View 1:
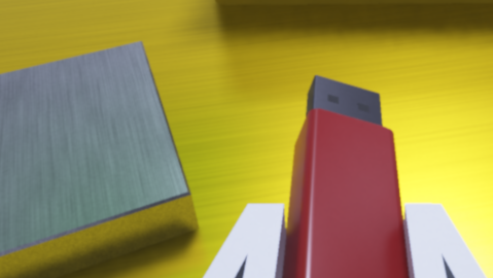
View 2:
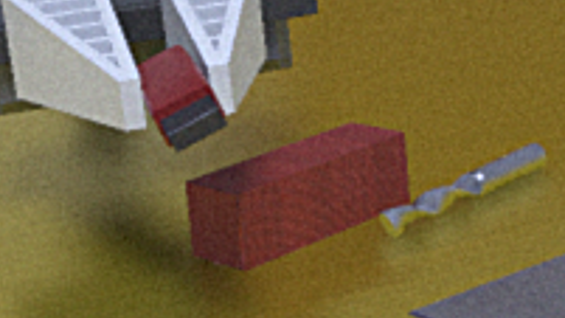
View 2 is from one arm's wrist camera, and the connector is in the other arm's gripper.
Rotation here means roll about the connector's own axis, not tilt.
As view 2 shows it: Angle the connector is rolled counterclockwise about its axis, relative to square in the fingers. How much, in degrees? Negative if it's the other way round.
19.8
